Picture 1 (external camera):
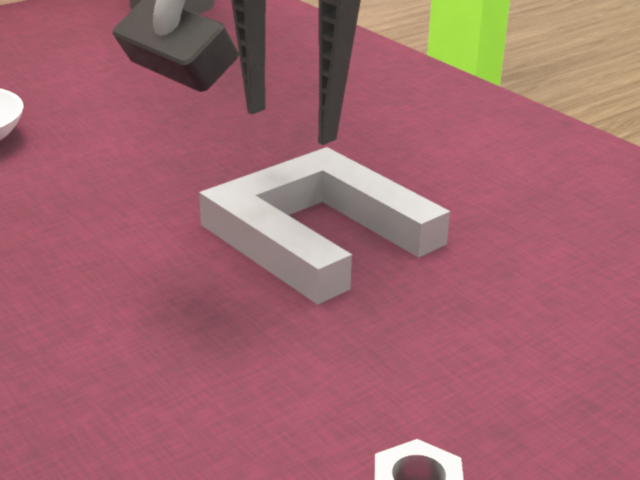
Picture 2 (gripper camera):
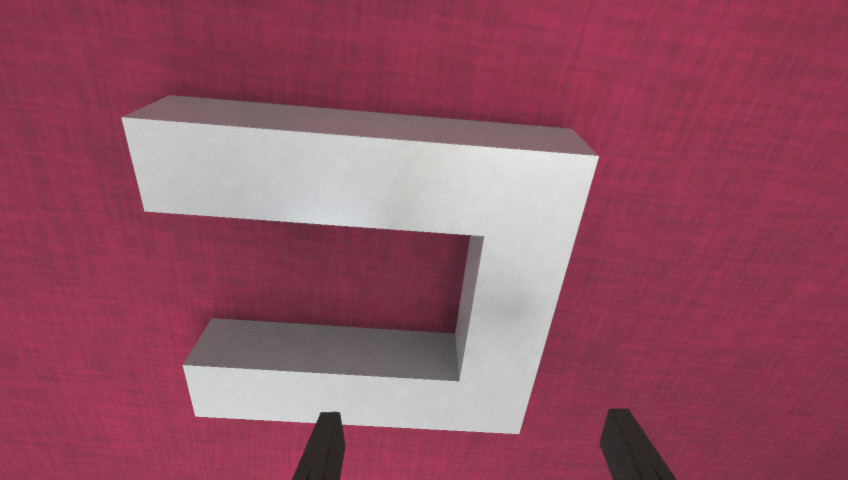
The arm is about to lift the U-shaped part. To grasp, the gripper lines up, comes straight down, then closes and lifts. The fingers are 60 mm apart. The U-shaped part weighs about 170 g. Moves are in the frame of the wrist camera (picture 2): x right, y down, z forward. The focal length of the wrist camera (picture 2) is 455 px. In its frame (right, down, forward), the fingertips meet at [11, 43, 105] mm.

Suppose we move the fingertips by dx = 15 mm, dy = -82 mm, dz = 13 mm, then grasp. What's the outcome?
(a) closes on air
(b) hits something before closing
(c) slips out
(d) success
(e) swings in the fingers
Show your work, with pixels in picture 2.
Open fingertips: [410, 92] and [643, 89]
Their height above the table: 16 mm
Way in: clear.
Between the pads: nothing. They close 4 mm to the side of it.
Answer: a

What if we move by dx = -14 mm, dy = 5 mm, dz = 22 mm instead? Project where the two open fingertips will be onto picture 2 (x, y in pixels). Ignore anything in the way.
[308, 414] and [523, 412]

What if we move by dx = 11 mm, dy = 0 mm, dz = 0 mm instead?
[389, 428] and [649, 425]

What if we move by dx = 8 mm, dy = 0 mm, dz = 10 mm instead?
[380, 413] and [619, 410]

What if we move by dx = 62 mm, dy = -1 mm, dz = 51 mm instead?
[550, 364] and [726, 362]
